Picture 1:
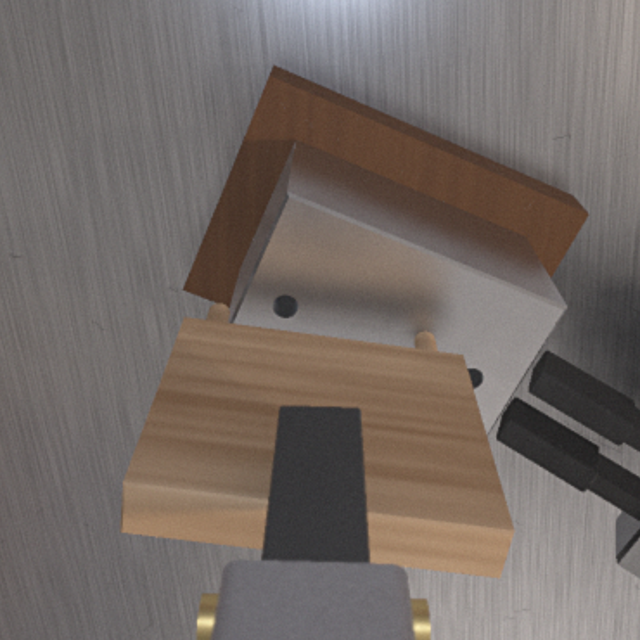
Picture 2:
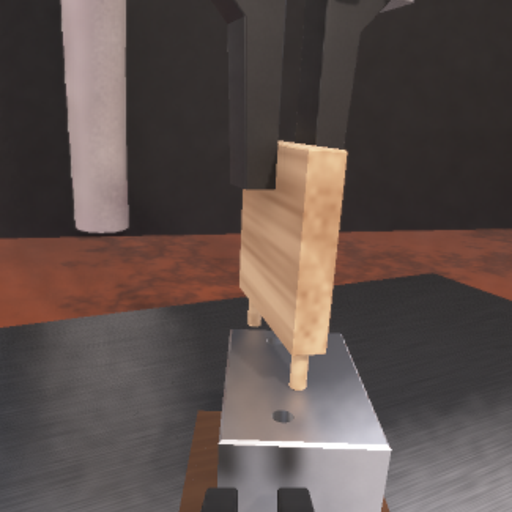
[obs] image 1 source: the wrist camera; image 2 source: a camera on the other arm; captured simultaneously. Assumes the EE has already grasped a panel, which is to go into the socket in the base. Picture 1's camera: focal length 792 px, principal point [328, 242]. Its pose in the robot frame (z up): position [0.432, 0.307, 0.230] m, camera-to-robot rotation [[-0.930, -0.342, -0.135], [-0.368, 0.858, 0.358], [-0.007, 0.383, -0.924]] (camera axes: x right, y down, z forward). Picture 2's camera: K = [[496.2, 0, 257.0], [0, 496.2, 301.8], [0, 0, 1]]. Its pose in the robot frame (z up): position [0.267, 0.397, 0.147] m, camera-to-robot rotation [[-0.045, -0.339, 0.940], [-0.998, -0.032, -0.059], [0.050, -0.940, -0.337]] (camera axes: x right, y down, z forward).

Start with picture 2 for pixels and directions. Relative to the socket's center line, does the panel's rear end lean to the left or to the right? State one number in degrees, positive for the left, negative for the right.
0

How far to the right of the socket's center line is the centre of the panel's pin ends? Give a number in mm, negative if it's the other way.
-2

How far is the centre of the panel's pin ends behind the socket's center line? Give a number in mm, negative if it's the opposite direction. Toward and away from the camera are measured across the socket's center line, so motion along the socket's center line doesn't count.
+13

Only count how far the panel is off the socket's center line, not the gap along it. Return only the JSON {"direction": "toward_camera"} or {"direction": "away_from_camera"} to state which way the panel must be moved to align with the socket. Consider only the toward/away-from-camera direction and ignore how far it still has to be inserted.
{"direction": "toward_camera"}

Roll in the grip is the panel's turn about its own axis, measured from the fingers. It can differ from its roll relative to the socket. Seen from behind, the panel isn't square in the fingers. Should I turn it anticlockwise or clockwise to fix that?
anticlockwise

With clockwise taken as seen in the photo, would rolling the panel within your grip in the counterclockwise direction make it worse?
No

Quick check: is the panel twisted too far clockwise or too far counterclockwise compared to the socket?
counterclockwise

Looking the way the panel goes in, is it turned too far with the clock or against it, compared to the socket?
Against it

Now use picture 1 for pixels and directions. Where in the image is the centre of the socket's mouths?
[379, 343]

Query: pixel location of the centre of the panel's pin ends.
[322, 325]

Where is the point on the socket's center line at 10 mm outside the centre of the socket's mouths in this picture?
[382, 368]

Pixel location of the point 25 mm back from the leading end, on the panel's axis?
[320, 390]

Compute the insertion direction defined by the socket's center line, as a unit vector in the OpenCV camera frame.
[0.01, -0.38, 0.92]

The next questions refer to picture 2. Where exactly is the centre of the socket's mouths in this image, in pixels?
[278, 373]

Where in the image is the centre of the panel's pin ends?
[273, 352]

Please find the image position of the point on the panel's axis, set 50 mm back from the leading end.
[284, 186]

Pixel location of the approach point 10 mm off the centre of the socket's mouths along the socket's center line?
[280, 340]

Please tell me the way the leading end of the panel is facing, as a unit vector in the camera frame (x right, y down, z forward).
[-0.05, 0.94, 0.34]

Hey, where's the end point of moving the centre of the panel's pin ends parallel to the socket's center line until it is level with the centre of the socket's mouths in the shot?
[273, 352]

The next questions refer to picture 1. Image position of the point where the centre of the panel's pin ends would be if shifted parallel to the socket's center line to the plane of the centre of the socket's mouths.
[322, 325]
